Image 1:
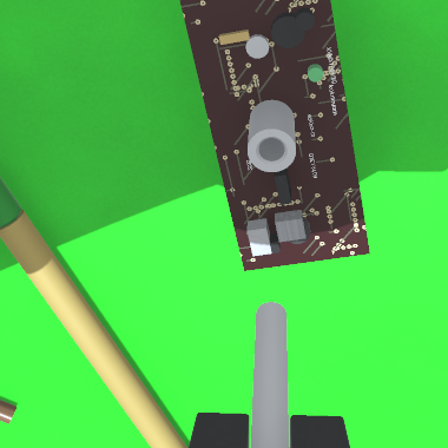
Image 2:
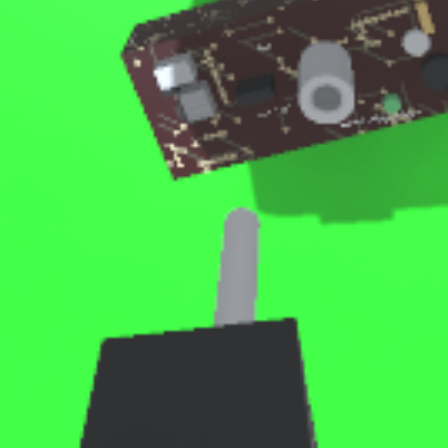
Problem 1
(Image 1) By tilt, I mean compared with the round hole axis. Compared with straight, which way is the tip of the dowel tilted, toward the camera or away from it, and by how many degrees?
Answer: Away from the camera, 2°
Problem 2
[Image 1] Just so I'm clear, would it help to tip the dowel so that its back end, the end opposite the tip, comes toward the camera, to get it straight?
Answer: No
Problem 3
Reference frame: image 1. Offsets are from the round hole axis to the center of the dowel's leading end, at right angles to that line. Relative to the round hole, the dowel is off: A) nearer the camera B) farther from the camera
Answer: B
